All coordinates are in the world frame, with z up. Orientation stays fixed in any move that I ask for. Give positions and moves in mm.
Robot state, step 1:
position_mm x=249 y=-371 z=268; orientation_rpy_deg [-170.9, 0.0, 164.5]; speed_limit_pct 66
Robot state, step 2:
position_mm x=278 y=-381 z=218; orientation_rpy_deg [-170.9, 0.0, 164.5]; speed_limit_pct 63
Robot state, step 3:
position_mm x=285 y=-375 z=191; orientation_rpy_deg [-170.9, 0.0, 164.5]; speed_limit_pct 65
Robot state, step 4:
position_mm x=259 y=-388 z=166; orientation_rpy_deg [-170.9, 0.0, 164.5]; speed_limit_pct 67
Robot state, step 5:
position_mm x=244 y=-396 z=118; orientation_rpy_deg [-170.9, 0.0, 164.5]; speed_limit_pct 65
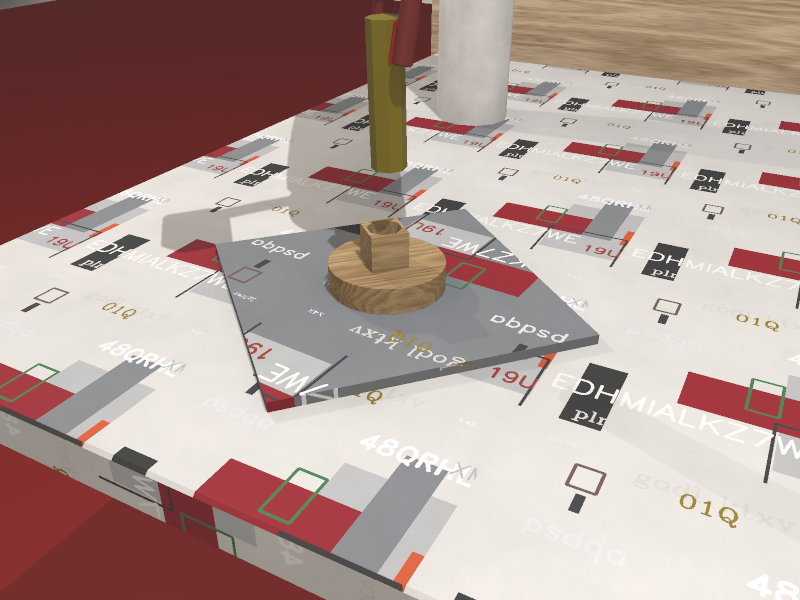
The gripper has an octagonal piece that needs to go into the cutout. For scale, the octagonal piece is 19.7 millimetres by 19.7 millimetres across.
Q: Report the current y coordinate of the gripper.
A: -396 mm

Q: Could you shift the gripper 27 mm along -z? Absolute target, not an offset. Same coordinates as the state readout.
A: x=244 y=-396 z=91

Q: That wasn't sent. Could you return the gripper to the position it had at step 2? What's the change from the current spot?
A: x=34 y=15 z=100
